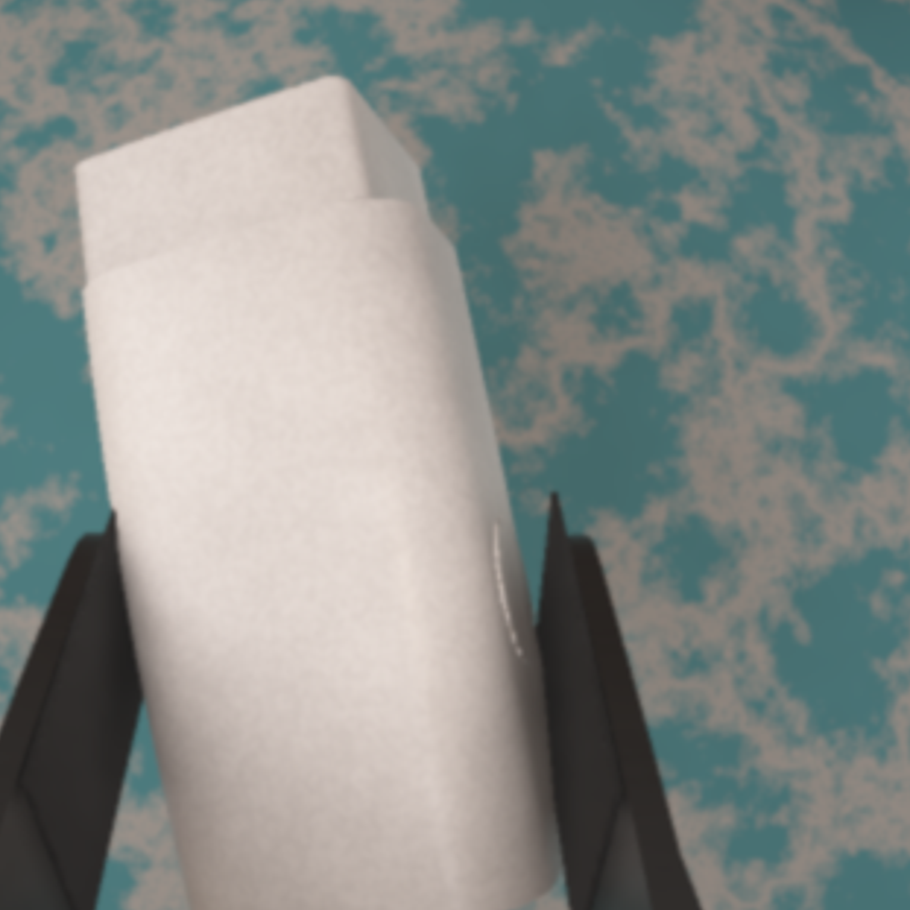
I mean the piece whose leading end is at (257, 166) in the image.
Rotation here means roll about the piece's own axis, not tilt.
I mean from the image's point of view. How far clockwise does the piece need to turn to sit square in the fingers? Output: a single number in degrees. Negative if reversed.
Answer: +16.6
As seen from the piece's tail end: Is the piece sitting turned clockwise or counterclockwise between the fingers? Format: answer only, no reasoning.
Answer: Counterclockwise
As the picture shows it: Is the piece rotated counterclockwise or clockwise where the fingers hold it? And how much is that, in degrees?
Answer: 16.6 deg counterclockwise
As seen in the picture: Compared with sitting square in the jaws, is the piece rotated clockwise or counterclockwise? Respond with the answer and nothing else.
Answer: Counterclockwise
